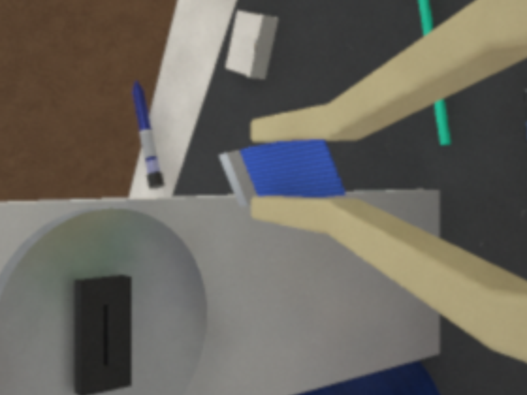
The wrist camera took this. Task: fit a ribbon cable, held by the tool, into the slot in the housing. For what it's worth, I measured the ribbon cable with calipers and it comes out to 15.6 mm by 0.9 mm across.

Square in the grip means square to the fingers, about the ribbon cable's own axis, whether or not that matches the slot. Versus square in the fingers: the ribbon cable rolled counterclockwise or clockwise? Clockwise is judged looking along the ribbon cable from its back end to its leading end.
Counterclockwise
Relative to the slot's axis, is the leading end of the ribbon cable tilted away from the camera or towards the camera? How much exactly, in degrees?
Away, 7 degrees
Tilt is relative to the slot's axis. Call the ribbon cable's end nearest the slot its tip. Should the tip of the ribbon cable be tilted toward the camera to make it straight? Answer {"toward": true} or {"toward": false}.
{"toward": true}
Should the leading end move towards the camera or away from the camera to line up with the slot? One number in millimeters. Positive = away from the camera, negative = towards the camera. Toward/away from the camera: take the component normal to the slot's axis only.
-23.8
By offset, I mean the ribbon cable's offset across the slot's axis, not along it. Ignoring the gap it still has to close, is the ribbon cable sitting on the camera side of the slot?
No
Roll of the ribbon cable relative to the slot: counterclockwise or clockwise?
Counterclockwise
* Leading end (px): [230, 180]
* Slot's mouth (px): [106, 335]
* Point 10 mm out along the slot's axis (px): [126, 343]
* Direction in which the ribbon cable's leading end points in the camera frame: [-0.52, 0.11, 0.85]
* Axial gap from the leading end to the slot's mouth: 10.0 mm
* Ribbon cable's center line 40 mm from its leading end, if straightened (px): [339, 182]
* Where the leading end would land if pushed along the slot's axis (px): [208, 179]
